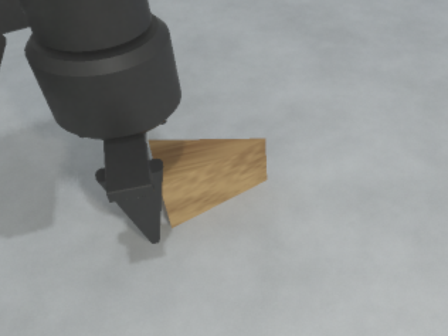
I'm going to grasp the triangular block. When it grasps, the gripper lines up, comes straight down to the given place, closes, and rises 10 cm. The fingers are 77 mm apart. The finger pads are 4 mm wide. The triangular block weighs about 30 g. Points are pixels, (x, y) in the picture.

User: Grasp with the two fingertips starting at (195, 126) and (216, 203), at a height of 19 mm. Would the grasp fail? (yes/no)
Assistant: no
